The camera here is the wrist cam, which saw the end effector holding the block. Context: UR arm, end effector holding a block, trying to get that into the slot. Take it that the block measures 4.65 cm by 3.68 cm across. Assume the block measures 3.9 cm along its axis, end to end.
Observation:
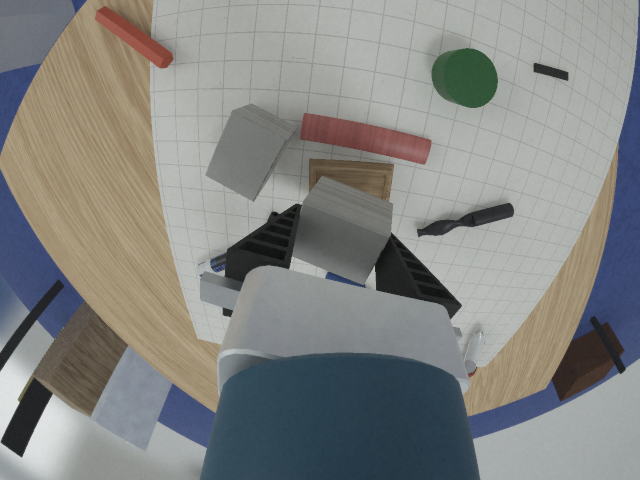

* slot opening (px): (349, 198)
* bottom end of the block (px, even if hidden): (348, 213)
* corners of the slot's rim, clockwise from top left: (316, 171), (386, 175), (379, 224), (315, 220)
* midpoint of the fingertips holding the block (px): (339, 227)
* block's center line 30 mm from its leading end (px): (338, 238)
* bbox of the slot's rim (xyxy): [315, 171, 386, 224]
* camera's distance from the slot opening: 19.8 cm
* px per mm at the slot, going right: 1.4
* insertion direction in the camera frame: [0.08, -0.54, 0.84]
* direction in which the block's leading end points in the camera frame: [0.26, -0.53, 0.81]
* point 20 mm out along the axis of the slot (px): (350, 211)
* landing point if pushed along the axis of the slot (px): (348, 197)
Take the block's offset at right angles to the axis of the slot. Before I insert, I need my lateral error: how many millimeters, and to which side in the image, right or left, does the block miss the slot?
1.1 mm, left
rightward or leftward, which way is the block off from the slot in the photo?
leftward
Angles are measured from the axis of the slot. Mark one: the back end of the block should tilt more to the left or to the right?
right
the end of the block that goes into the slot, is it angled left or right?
right
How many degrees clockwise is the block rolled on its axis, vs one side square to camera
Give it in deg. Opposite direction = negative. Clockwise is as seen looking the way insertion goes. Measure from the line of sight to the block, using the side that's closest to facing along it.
1
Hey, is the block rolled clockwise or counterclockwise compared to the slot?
clockwise
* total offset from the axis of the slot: 1.4 mm
